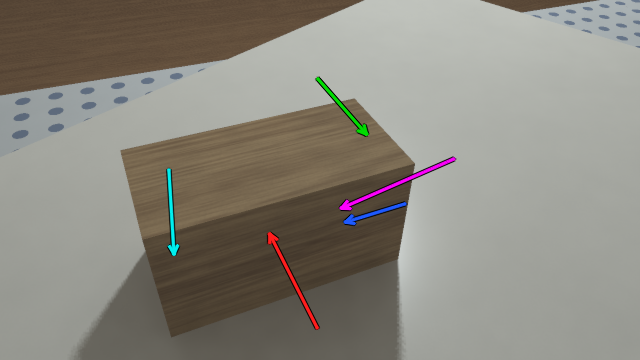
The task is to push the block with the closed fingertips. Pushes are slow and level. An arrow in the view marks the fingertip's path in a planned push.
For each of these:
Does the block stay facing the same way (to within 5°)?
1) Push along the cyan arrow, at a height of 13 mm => No.
